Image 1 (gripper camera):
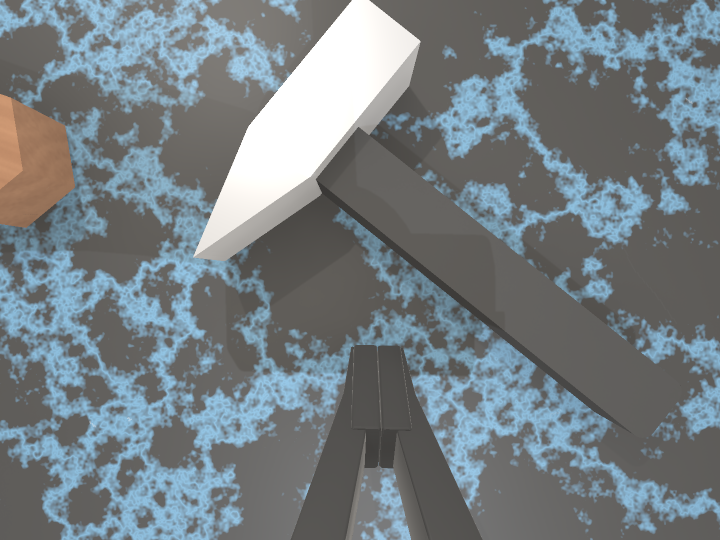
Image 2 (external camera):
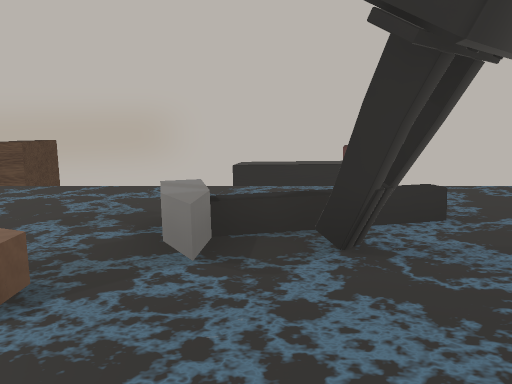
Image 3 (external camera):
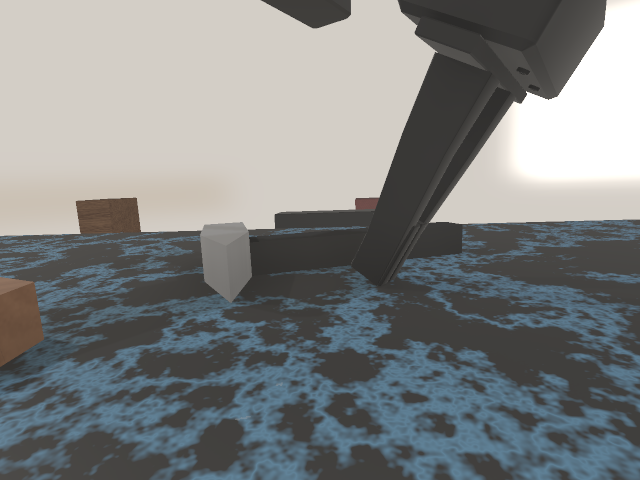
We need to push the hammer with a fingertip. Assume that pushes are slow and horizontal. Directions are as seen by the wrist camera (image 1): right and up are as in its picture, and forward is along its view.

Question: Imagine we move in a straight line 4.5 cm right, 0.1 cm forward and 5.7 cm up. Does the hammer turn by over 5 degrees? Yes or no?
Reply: Yes

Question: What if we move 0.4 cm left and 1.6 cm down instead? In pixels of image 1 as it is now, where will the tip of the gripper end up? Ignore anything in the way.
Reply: (367, 400)

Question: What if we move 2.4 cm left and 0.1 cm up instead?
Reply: (321, 360)

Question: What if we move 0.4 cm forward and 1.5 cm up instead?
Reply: (375, 328)
